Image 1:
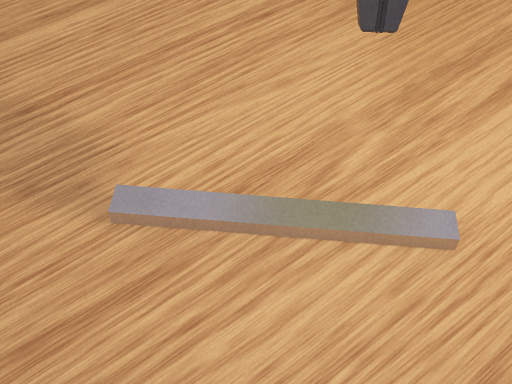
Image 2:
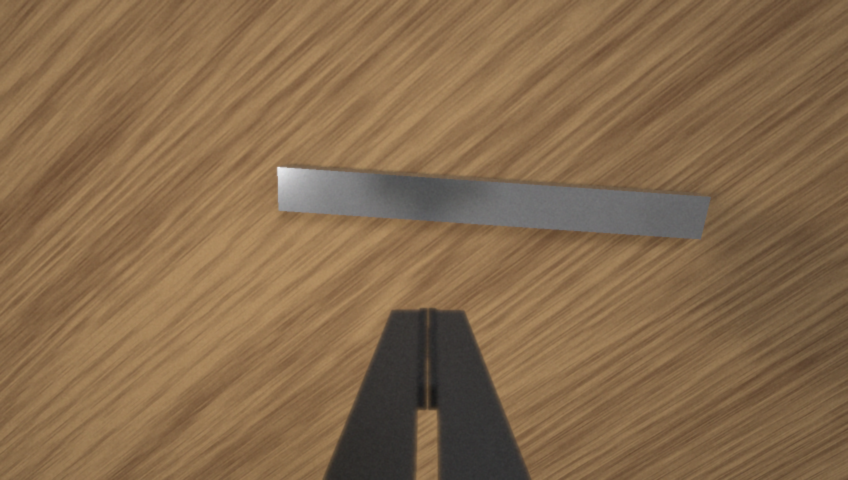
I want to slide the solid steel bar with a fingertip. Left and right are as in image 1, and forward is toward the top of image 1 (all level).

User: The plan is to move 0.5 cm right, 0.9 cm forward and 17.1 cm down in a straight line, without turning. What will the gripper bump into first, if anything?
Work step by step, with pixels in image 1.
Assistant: Path of the gripper's tip: (377, 30) to (336, 226)
Height above the table: 15.5 cm to -1.6 cm
After 14.3 cm, a finger hits the solid steel bar at (329, 201).
Answer: The solid steel bar
